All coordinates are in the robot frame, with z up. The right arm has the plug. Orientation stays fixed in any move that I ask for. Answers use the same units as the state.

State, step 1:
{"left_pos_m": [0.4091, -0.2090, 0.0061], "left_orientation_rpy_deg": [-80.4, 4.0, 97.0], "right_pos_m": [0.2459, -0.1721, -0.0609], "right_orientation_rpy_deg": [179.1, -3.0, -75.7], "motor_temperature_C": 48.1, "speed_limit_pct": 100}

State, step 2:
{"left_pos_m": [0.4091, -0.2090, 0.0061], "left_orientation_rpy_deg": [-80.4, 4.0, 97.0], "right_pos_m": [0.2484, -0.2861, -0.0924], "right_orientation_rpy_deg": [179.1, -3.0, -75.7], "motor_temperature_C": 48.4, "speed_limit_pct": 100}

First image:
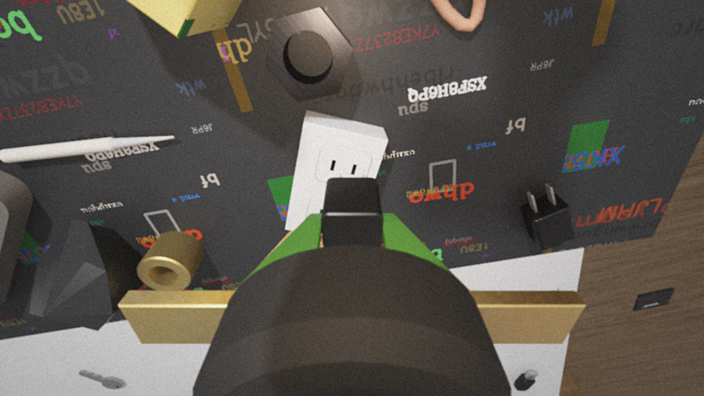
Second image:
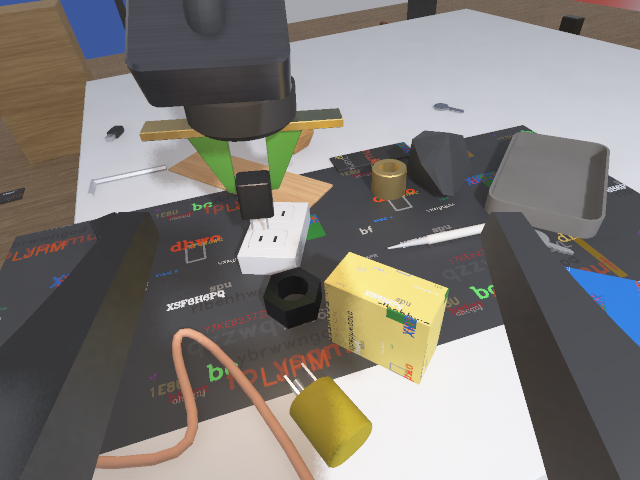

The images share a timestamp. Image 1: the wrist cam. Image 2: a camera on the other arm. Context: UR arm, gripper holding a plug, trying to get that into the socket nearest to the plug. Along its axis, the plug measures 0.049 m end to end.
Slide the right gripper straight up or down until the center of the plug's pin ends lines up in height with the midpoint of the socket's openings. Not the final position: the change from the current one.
[0.0000, 0.0000, -0.0125]
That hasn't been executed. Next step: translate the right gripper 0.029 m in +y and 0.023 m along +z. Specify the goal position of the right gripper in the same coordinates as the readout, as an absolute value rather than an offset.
[0.2484, -0.2571, -0.0694]
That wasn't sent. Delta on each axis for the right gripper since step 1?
[0.0025, -0.1140, -0.0315]
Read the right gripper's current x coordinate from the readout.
0.2484
